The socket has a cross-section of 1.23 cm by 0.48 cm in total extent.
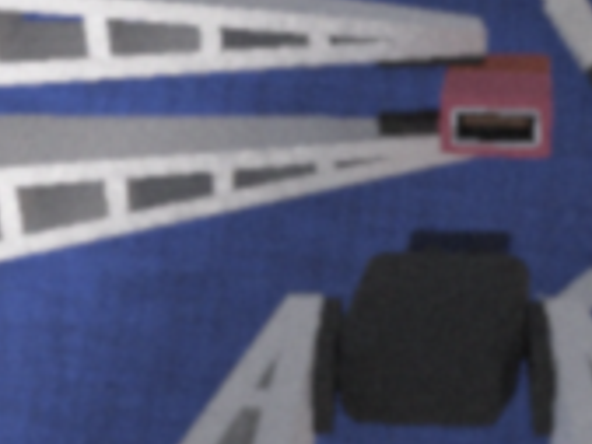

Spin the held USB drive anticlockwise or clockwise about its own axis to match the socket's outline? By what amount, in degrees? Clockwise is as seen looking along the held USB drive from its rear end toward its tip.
Clockwise, 3.5°
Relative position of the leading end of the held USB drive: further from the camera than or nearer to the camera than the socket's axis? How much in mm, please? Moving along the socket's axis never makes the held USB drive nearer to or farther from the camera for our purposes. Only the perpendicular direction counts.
0 mm
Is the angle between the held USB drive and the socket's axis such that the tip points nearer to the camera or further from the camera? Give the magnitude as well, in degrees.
Nearer, 0.4°
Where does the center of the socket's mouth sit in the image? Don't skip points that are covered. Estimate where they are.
(495, 127)
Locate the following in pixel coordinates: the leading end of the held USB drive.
(461, 246)
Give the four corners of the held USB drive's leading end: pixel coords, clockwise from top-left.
(411, 228), (510, 229), (511, 263), (413, 262)
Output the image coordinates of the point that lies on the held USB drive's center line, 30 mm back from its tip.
(425, 369)
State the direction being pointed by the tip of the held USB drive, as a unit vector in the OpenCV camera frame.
[0.13, -0.46, 0.88]
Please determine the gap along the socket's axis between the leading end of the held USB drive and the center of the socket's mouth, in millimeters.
44 mm
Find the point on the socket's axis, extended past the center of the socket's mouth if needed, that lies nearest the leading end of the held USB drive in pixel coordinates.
(487, 252)
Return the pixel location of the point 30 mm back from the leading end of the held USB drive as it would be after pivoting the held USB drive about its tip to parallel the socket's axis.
(448, 370)
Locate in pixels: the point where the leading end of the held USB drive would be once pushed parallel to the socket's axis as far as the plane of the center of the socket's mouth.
(474, 122)
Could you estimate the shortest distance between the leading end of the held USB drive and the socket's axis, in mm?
3 mm
